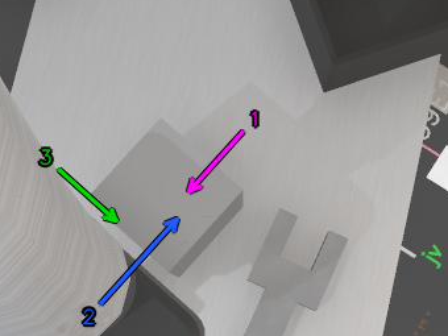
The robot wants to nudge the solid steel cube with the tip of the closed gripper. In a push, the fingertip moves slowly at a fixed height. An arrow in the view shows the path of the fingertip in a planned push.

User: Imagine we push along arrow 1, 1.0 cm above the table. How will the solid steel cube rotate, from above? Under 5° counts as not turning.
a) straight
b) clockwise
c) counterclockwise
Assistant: a
